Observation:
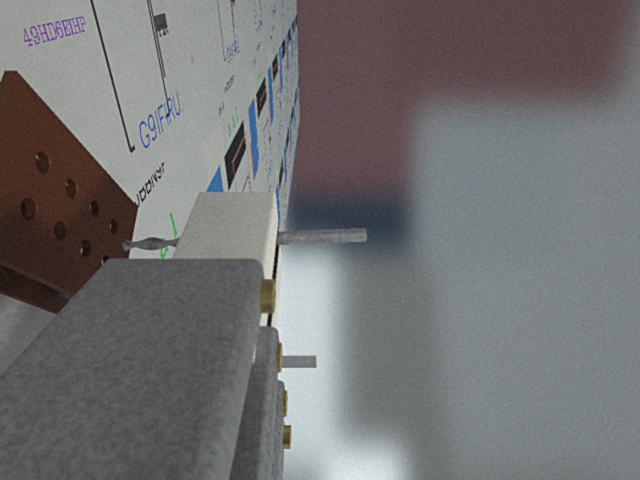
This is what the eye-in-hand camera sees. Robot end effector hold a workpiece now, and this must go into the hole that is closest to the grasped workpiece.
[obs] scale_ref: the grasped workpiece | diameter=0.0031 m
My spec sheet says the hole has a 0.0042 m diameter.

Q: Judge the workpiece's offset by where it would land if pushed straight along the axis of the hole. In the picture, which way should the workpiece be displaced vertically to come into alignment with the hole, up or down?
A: Down

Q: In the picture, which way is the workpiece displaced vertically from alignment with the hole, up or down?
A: Up

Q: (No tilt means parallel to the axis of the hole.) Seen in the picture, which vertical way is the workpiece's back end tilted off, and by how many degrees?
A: Up, 2°

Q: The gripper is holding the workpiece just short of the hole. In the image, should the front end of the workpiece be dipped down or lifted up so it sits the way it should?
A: up

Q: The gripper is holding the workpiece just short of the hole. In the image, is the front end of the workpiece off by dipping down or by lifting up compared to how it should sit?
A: down
